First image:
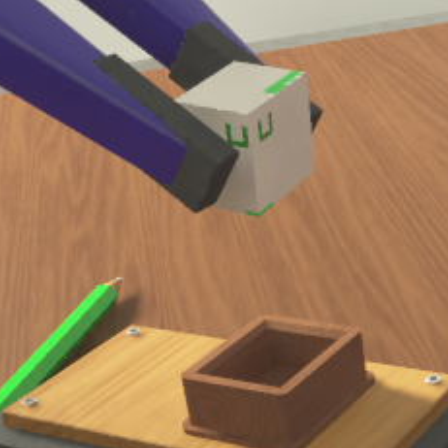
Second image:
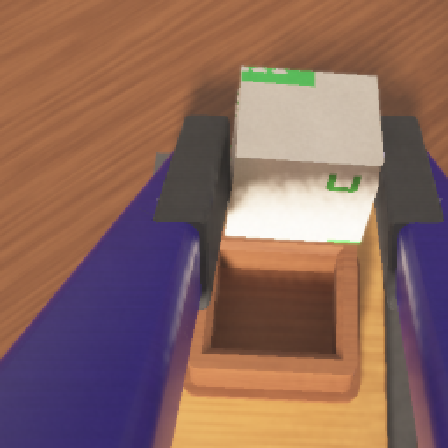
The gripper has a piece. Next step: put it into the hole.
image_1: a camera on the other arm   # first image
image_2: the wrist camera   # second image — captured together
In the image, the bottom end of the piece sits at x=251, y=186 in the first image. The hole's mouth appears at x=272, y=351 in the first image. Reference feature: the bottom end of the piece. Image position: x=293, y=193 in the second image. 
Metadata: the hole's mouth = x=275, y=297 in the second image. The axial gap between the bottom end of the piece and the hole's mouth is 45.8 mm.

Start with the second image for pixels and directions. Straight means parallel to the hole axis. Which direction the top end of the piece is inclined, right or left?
It is inclined to the right.
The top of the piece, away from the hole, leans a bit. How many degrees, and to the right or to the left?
4° to the right
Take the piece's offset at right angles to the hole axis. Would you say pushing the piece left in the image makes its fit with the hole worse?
No
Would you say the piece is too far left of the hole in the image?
No
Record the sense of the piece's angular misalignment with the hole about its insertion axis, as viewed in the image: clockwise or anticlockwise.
anticlockwise
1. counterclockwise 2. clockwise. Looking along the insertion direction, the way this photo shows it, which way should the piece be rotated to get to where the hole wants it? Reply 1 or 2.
2
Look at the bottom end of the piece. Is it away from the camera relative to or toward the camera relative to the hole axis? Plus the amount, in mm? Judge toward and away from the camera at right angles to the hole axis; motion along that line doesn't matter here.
Away, 3.8 mm
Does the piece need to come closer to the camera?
Yes.
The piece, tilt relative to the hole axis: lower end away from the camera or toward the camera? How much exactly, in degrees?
Toward, 7°
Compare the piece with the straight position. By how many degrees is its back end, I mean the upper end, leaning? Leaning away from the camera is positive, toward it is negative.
+7°
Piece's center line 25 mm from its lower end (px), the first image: x=240, y=88
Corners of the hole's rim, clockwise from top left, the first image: x=203, y=370, x=266, y=323, x=339, y=333, x=278, y=383
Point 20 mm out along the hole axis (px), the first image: x=260, y=280
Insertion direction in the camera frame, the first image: [0.11, 0.91, 0.39]
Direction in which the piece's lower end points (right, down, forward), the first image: [0.04, 0.86, 0.51]
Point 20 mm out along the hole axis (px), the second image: x=277, y=263
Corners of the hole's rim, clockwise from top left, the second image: x=219, y=246, x=337, y=252, x=336, y=351, x=209, y=345
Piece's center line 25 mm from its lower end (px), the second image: x=310, y=115
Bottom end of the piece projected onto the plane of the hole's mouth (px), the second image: x=286, y=281
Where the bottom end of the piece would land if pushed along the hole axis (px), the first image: x=279, y=357
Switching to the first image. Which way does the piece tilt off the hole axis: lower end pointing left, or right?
Left
